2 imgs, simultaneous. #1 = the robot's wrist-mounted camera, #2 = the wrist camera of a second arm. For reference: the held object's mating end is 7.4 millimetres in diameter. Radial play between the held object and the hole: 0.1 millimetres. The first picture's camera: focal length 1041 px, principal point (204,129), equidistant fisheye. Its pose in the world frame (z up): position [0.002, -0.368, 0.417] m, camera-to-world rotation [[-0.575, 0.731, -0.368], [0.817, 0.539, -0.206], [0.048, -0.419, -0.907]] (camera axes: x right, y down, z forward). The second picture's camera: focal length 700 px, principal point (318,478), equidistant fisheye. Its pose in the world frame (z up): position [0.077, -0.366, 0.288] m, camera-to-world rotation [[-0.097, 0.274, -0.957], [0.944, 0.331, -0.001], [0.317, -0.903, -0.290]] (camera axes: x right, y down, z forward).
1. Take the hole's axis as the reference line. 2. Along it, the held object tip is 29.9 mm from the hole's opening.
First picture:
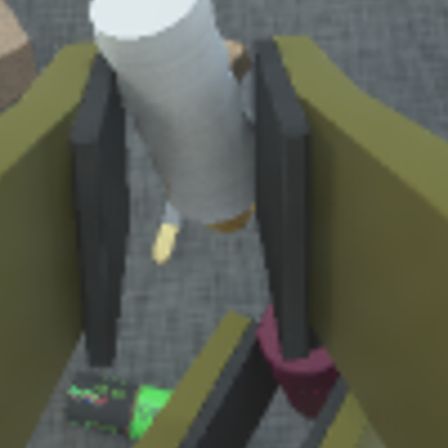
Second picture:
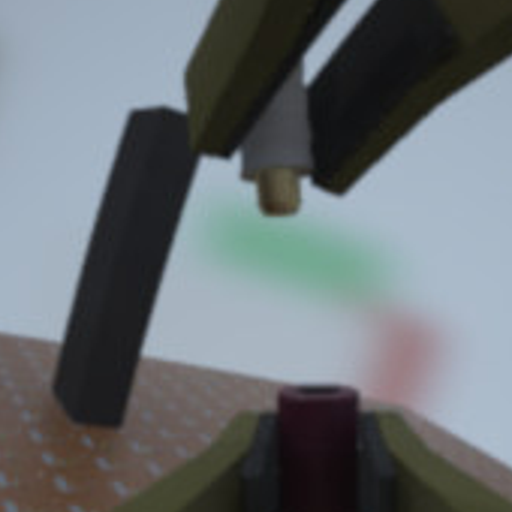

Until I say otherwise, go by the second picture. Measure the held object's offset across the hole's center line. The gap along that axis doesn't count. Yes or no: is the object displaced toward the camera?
No
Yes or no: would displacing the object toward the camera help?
Yes
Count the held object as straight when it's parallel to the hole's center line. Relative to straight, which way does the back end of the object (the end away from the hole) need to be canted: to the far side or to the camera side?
Camera side
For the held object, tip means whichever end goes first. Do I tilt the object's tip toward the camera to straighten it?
No.
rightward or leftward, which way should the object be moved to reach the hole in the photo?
rightward
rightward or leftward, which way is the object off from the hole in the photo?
leftward
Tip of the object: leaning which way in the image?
Right
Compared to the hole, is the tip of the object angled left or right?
Right.
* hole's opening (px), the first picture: (304,329)
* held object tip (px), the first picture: (230,214)
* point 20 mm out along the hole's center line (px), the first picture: (282,272)
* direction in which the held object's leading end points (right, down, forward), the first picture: [0.25, 0.65, 0.72]
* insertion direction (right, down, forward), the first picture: [0.23, 0.54, 0.81]
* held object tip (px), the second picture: (280,214)
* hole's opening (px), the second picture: (318,390)
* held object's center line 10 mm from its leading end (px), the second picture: (275,157)
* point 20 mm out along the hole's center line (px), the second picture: (318,272)
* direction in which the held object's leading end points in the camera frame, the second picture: [0.09, 0.98, 0.20]
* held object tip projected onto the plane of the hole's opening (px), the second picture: (282,389)
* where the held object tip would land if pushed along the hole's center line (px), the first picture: (272,308)
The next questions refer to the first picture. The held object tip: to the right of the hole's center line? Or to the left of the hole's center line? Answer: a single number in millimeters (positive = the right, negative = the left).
-3.3
